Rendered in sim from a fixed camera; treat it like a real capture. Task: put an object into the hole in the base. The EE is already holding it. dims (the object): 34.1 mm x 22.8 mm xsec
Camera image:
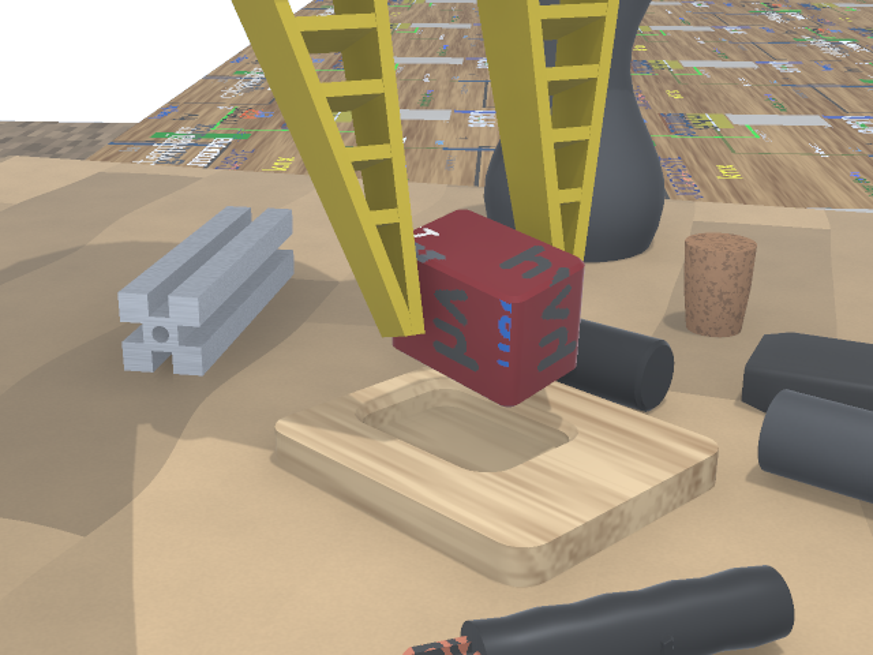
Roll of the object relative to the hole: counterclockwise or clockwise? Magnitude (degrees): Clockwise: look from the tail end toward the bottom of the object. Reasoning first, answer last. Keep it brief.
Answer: Across its bottom, its midline runs from x=426, y=327 to x=543, y=388
Matched to the hole, that would run from x=428, y=326 to x=541, y=389
So it's rolled about 2° counterclockwise
Answer: Counterclockwise, 2°
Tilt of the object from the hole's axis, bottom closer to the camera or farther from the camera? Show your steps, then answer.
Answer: Bottom at x=482, y=356
20 mm back along its center line: x=486, y=272
If it were straight, that would be at x=484, y=264
The difference has a component of 6.1 px closer to the camera
At about 1.51 px/mm, that's 6.1 / 1.51 = 4.0 mm
Its tail end leans asin(4.0 / 20) = 12° that way, so its bottom points farther from the camera
Answer: Farther
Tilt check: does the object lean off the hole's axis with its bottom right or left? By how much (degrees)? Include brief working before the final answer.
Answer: Bottom at x=482, y=356
20 mm back along its center line: x=486, y=272
If it were straight, that would be at x=484, y=264
The difference has a component of 1.4 px right
At about 5.01 px/mm, that's 1.4 / 5.01 = 0.3 mm
Its tail end leans asin(0.3 / 20) = 1° that way, so its bottom points left
Answer: Left, 1°
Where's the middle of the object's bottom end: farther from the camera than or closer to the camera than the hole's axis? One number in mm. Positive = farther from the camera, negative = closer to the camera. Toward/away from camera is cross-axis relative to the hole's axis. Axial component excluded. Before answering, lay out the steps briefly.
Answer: Bottom at x=482, y=356, hole at x=464, y=421
Gap along the axis ≈ 13.0 mm
Pushed straight in, it lands at x=481, y=414
Its miss has a component of 7.7 px farther from the camera
Scale that way ≈ 1.98 px/mm
Offset = 7.7 / 1.98 = 3.9 mm
Answer: 3.9
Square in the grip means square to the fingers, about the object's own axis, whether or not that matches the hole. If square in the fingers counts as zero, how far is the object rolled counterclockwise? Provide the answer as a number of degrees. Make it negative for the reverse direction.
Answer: 22
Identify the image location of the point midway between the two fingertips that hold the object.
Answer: x=479, y=323
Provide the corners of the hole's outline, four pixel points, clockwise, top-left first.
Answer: x=352, y=412, x=446, y=377, x=580, y=431, x=486, y=473
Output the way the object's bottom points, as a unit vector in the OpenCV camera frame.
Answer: [-0.01, 0.85, 0.52]
